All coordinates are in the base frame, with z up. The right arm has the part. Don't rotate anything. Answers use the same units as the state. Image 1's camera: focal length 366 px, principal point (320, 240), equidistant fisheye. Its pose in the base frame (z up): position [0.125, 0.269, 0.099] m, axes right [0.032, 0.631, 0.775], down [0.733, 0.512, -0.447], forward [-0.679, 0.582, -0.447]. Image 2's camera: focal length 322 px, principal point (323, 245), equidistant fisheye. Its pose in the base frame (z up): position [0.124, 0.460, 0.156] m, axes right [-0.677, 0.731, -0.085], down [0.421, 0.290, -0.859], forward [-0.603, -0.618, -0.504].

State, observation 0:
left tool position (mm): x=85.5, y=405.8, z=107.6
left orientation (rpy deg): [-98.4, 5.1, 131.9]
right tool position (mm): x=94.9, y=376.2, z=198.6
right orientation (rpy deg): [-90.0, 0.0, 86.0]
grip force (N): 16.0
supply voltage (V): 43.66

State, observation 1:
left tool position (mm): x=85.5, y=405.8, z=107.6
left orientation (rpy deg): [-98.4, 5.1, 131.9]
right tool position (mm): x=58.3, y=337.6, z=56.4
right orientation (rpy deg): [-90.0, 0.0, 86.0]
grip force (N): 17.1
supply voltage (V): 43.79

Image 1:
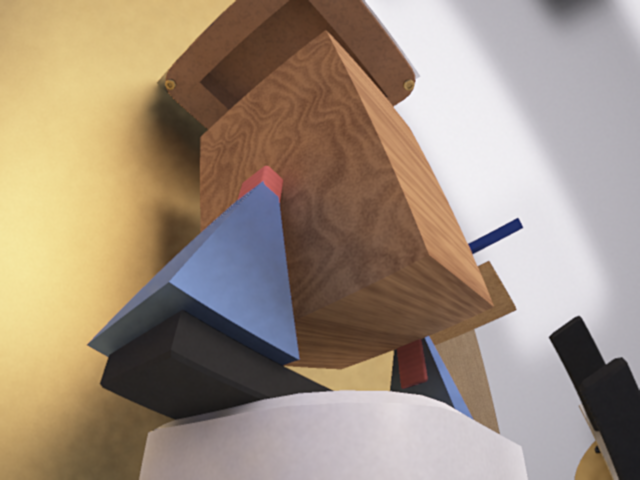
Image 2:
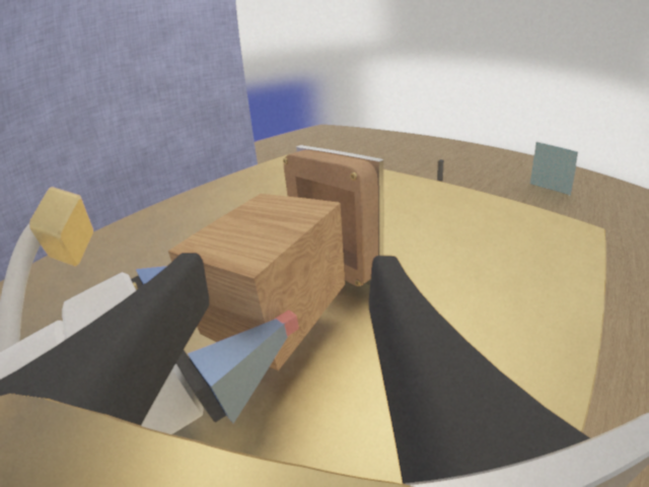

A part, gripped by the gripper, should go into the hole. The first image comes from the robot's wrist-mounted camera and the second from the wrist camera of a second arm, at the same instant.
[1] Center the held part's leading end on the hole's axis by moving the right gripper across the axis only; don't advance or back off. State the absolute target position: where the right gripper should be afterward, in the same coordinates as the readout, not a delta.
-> x=57.6, y=327.4, z=53.4

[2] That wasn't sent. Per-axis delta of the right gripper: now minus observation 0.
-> x=-36.6, y=-38.6, z=-142.2

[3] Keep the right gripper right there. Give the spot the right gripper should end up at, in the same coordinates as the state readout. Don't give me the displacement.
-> x=58.3, y=337.6, z=56.4
